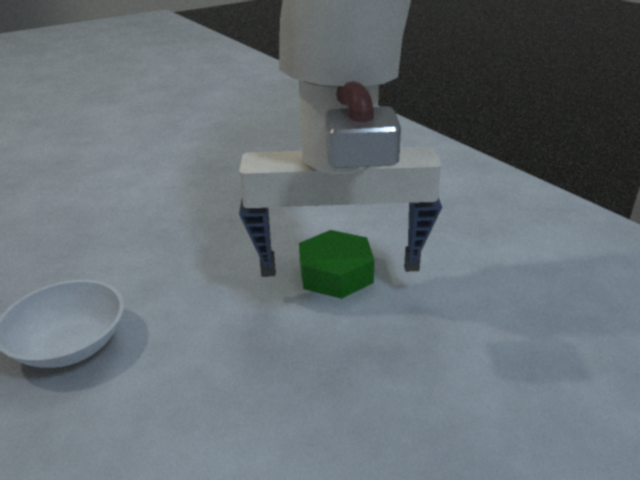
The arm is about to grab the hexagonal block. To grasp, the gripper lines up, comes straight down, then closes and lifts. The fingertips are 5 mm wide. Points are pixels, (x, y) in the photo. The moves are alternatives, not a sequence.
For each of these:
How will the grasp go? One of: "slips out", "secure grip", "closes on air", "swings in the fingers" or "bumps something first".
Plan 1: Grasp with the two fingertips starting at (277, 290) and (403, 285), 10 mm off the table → slips out
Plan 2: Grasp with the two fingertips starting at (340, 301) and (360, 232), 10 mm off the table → secure grip
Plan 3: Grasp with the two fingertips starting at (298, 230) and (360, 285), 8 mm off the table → secure grip
